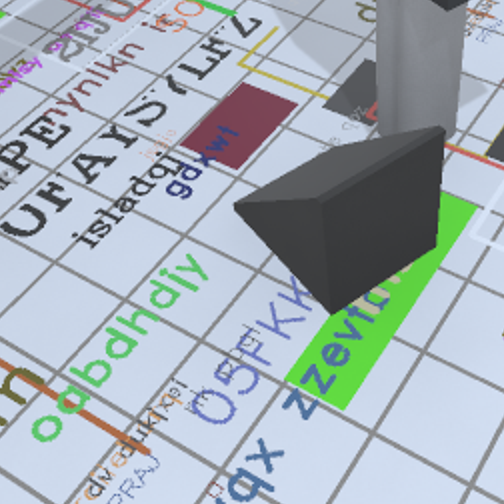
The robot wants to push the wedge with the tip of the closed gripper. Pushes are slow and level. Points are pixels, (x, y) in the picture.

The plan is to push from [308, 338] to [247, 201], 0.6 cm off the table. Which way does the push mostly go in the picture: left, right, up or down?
up

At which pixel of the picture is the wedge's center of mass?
[345, 206]

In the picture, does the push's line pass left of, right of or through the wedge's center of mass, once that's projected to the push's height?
Left of it

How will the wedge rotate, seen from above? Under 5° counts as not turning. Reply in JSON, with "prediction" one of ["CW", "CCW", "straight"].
{"prediction": "CW"}
